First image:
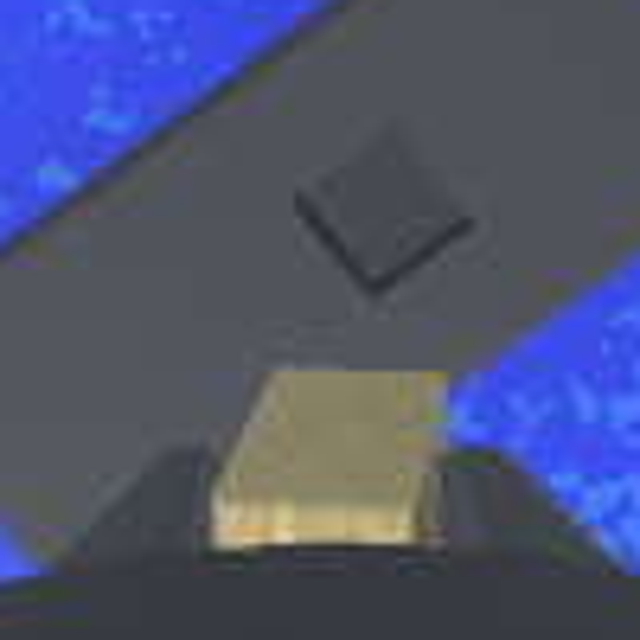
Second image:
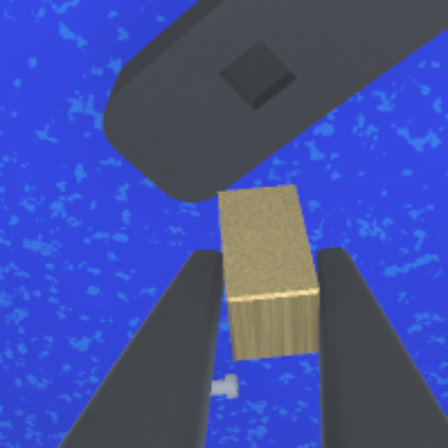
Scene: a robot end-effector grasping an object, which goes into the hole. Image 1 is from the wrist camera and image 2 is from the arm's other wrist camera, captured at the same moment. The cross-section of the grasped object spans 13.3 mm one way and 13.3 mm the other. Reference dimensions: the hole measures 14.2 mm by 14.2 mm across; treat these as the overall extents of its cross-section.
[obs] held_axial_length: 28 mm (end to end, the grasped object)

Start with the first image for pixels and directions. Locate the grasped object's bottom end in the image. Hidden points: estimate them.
(361, 447)

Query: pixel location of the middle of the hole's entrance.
(382, 215)

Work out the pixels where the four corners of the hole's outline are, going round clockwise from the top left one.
(289, 203), (393, 126), (475, 225), (371, 301)

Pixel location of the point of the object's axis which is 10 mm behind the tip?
(345, 495)

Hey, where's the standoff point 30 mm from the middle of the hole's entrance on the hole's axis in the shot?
(371, 301)

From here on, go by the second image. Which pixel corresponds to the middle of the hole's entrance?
(257, 76)

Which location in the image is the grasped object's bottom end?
(258, 217)

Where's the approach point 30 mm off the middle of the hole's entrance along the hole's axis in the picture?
(259, 132)

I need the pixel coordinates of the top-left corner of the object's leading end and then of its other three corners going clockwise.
(220, 192), (292, 185), (293, 241), (226, 248)

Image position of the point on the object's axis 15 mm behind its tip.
(266, 273)

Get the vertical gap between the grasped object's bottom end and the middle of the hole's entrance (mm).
63

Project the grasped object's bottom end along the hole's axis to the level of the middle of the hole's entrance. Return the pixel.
(254, 71)

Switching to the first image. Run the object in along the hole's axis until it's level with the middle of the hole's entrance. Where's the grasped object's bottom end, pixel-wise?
(388, 225)

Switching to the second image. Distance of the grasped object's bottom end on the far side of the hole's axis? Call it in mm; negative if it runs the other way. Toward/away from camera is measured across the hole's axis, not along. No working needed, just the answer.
-1

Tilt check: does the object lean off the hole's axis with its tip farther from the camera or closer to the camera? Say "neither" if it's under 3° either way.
neither

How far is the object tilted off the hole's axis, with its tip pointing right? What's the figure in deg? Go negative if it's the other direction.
-4

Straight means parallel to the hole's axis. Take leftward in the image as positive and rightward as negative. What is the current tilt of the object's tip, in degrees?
4°

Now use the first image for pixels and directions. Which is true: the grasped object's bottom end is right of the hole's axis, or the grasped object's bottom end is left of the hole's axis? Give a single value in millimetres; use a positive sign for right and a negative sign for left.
1

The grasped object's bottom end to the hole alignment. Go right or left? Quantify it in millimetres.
1 mm left

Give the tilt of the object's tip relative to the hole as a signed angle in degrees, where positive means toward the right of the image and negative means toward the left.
+4°

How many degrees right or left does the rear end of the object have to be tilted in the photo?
4° right.

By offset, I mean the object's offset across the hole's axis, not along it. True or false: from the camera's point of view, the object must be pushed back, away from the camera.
False

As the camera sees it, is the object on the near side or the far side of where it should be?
the far side
